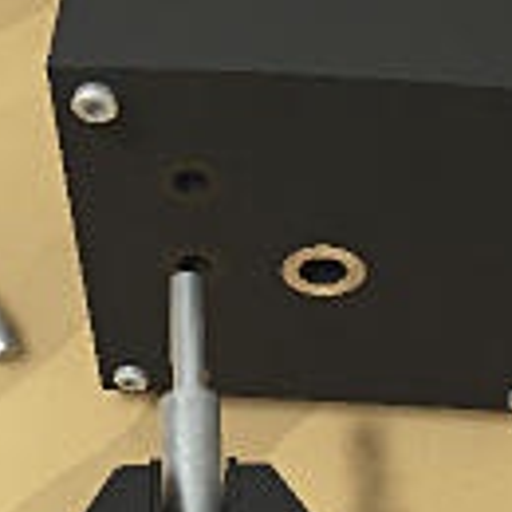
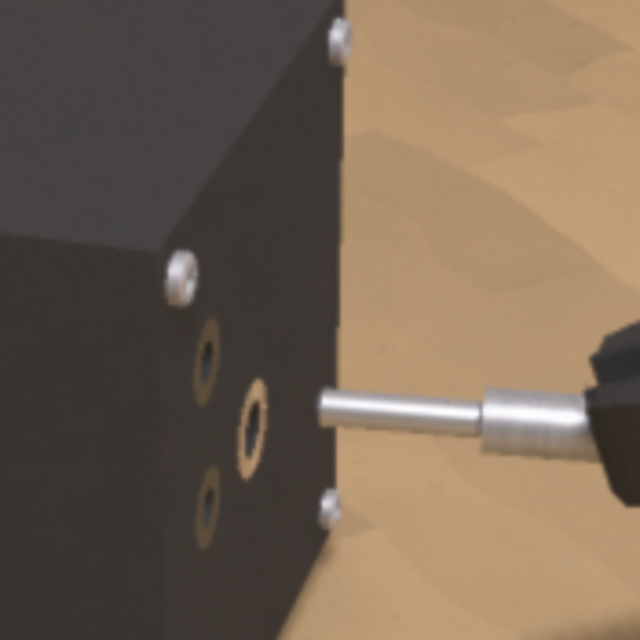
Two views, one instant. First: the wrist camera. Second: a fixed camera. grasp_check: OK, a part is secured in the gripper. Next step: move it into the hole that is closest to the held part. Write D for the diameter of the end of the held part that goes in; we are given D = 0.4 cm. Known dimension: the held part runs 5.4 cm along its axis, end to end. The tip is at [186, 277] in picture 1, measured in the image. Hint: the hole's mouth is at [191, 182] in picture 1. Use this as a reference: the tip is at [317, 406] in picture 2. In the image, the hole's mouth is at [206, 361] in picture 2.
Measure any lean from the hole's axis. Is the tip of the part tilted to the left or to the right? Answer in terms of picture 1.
The tip is tilted to the left.
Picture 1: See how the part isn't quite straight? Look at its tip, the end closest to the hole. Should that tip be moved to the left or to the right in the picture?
Right
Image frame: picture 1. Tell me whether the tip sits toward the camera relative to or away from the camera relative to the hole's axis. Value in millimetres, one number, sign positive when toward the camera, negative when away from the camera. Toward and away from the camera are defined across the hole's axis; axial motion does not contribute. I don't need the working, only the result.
-4
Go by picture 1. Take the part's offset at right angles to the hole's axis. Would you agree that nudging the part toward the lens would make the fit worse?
No
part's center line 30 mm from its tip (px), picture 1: [192, 494]
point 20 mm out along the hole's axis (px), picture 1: [179, 310]
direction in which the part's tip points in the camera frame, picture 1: [-0.01, -0.88, 0.47]
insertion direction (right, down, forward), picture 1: [0.08, -0.88, 0.46]
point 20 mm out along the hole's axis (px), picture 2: [386, 385]
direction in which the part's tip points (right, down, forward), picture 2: [-0.98, -0.10, 0.19]
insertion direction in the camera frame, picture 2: [-0.95, -0.16, 0.27]
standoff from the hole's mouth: 12 mm
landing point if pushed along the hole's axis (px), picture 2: [207, 391]
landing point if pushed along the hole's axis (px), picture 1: [192, 200]
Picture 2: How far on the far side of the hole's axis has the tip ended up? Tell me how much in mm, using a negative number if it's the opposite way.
2
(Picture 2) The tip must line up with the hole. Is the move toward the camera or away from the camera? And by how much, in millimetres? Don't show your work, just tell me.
toward, 2 mm
